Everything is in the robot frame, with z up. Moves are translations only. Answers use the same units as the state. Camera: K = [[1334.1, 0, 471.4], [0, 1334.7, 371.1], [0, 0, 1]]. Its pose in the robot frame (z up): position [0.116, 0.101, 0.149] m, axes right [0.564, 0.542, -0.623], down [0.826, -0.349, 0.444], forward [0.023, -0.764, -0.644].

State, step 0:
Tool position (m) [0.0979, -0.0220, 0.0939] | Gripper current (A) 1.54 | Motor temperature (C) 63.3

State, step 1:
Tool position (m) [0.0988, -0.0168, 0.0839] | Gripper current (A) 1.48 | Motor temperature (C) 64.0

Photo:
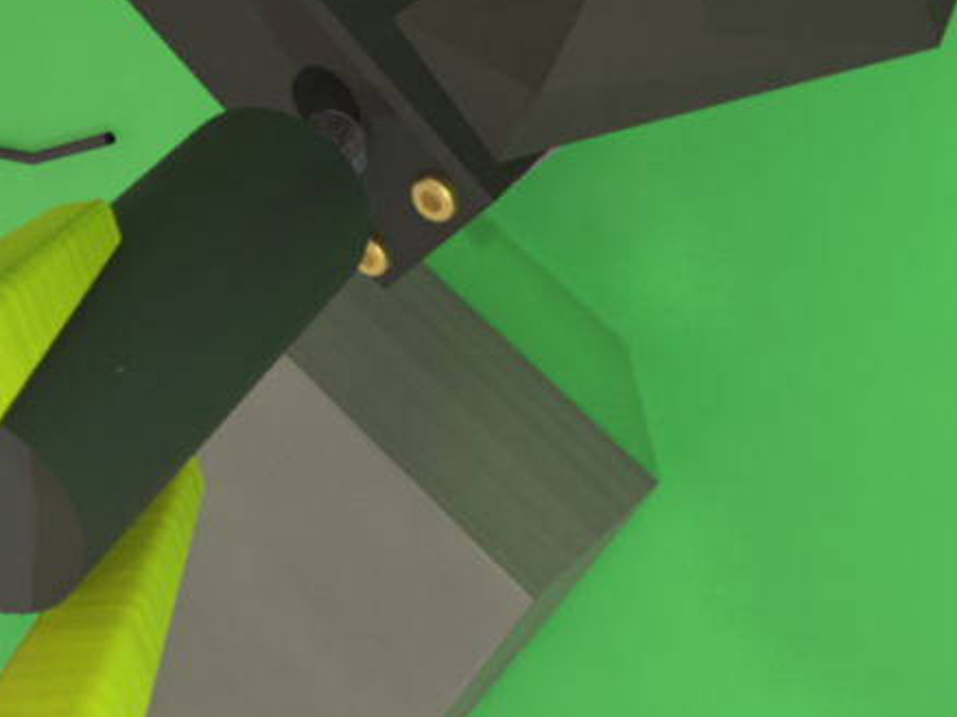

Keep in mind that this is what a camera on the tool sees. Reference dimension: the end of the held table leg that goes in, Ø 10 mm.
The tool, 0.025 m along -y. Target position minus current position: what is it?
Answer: [0.0000, -0.0250, 0.0000]
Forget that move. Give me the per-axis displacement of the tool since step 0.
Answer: [0.0009, 0.0052, -0.0100]
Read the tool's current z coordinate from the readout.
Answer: 0.0839 m
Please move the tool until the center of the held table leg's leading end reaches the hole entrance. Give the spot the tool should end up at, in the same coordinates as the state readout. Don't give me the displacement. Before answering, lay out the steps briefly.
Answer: Now at [0.0988, -0.0168, 0.0839]
Move by [-0.0049, 0.0016, -0.0008]
x: 0.0988 - 0.0049 = 0.0939
y: -0.0168 + 0.0016 = -0.0152
z: 0.0839 - 0.0008 = 0.0831
=> [0.0939, -0.0152, 0.0831]
